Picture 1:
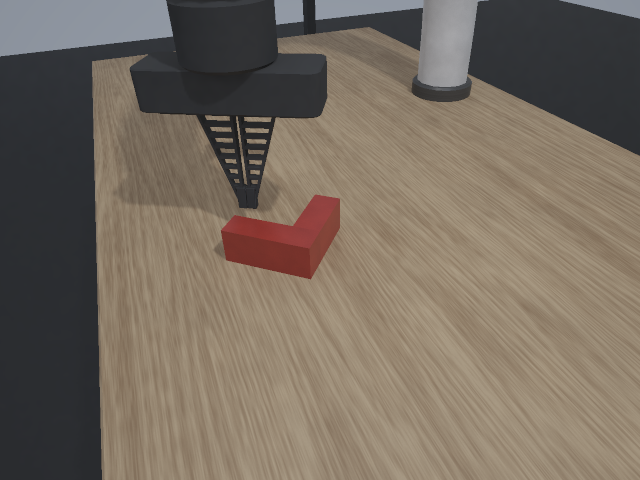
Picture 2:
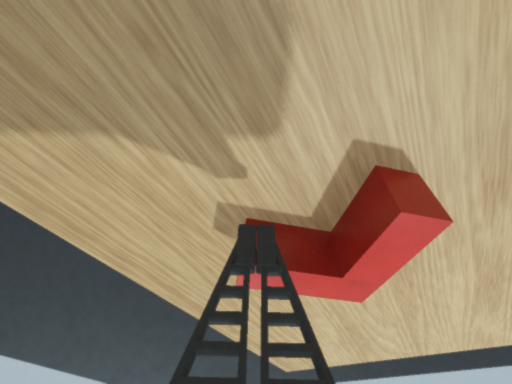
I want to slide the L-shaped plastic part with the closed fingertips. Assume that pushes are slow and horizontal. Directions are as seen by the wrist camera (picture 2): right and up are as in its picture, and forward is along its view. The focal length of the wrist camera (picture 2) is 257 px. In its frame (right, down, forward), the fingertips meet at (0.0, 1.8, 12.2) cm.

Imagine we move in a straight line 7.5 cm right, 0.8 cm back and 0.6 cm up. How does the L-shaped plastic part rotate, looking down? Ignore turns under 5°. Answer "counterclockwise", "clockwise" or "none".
clockwise

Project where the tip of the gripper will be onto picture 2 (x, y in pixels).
(425, 217)

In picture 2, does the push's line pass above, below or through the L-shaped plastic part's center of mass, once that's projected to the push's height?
Above it
